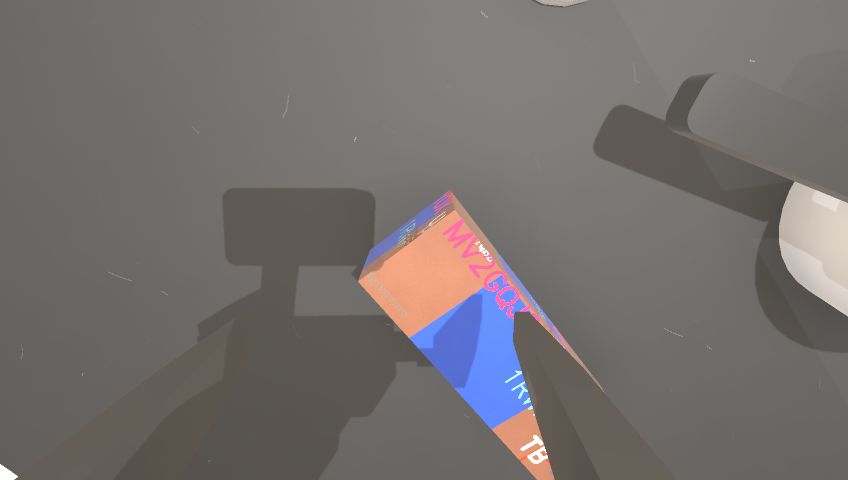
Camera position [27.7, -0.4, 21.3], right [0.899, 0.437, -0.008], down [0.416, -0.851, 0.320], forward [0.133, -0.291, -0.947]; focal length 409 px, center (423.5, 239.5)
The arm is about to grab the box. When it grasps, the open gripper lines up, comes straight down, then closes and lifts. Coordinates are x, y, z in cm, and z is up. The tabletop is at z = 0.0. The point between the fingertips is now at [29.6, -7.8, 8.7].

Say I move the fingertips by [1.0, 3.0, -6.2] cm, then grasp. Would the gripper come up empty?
Yes.

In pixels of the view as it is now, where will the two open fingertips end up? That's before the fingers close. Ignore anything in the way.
[346, 219] and [537, 216]

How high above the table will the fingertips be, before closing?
2.5 cm

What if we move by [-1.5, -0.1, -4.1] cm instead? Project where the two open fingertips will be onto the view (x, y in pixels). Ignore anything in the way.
[259, 269] and [464, 266]

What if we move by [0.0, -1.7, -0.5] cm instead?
[245, 359] and [488, 356]

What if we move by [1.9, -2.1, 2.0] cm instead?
[266, 436] and [545, 433]
